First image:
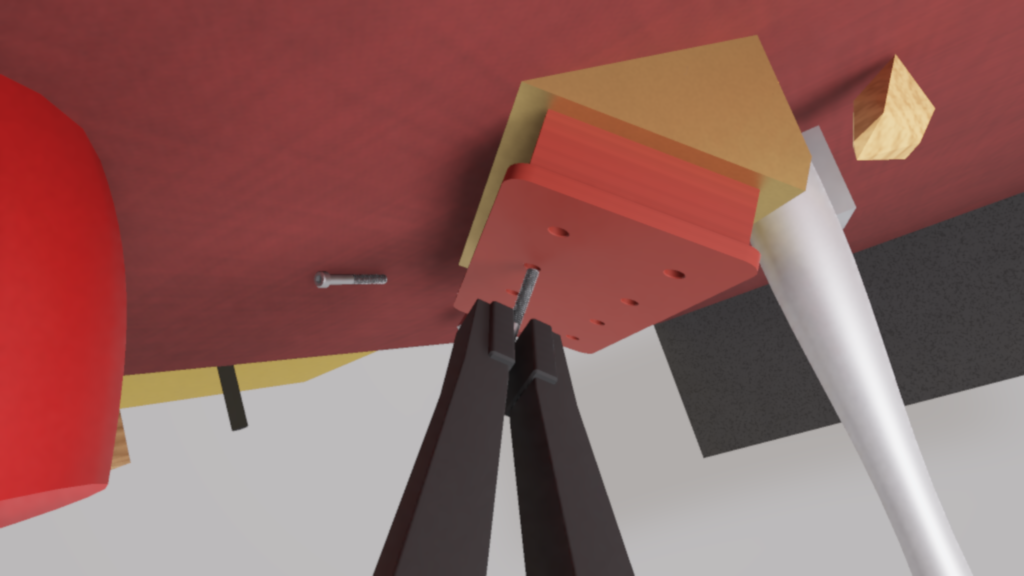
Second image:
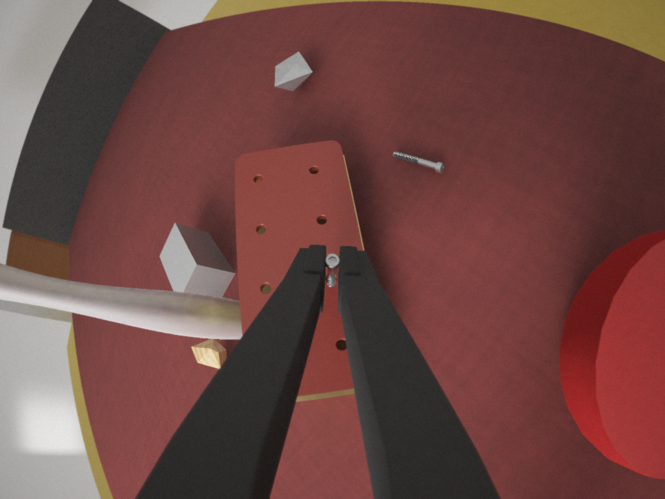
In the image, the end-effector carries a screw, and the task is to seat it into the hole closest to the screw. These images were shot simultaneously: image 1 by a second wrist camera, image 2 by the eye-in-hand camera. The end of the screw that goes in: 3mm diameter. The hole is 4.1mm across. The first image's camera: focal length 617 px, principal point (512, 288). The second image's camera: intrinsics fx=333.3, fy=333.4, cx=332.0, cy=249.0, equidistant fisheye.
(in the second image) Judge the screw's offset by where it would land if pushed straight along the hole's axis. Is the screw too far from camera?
No
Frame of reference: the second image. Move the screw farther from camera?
Yes
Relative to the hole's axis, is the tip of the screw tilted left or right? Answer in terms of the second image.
Left
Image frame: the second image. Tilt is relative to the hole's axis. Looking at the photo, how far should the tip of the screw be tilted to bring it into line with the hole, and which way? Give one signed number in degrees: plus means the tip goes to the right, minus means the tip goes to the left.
2°
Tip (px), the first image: (533, 270)
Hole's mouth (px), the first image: (532, 267)
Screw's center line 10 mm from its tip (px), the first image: (519, 309)
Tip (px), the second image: (331, 283)
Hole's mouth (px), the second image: (331, 278)
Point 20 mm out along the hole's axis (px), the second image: (329, 260)
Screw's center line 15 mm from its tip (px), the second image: (332, 270)
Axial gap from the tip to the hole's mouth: 1.5 mm
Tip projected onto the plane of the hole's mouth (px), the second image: (331, 284)
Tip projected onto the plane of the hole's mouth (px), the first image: (535, 264)
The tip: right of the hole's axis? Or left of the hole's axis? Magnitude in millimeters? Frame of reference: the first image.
0.5 mm right
